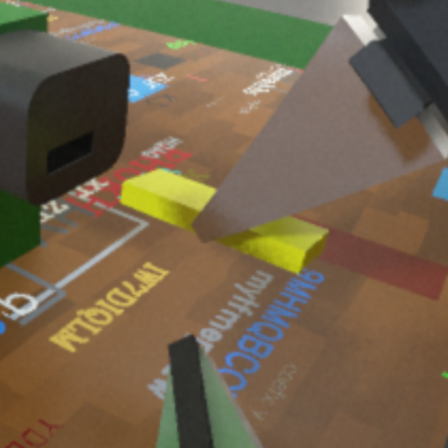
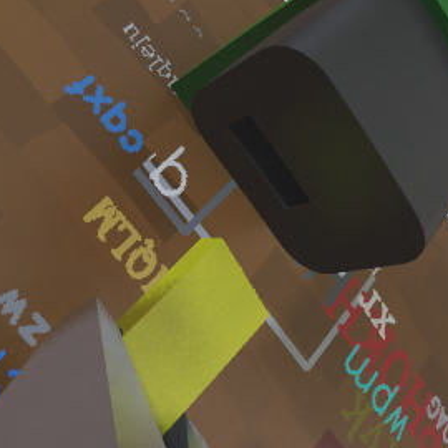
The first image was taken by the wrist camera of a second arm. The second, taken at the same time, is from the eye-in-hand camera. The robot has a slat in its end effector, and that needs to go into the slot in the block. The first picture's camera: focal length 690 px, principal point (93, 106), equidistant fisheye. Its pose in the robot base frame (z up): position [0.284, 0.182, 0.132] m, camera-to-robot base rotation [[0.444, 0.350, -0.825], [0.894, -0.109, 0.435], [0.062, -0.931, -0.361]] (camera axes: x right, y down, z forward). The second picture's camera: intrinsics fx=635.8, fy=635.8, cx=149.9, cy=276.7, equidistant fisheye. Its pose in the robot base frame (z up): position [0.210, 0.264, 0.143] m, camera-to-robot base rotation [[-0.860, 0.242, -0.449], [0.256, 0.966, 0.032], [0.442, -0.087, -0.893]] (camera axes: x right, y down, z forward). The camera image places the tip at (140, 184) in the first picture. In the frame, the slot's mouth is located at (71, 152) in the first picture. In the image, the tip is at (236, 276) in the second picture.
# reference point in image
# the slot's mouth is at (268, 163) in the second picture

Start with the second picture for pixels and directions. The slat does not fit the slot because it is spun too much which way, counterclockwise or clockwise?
clockwise
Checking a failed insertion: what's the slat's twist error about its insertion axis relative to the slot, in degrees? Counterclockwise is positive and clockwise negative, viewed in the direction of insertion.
-9°
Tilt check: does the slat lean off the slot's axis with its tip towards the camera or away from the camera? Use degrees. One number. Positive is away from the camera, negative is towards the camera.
0
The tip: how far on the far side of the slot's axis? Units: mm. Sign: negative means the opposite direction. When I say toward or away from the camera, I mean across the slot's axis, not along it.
+13.3
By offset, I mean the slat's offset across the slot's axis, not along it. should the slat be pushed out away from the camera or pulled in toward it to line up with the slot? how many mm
pulled in toward the camera, 13.3 mm
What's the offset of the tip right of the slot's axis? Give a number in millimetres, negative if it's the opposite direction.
+9.9
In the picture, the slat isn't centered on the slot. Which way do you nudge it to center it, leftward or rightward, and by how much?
Leftward, 9.9 mm
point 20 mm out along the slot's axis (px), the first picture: (135, 177)
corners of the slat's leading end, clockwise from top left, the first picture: (123, 181), (159, 168), (155, 188), (119, 202)
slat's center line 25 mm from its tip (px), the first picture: (221, 216)
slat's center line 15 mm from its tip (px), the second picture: (184, 332)
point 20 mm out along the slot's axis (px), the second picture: (197, 233)
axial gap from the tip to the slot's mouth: 13.5 mm
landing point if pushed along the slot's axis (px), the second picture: (278, 231)
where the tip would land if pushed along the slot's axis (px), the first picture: (100, 169)
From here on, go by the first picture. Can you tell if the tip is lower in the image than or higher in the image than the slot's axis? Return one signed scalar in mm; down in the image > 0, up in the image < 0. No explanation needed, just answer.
+1.4
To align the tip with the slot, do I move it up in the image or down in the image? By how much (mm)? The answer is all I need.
1.4 mm up
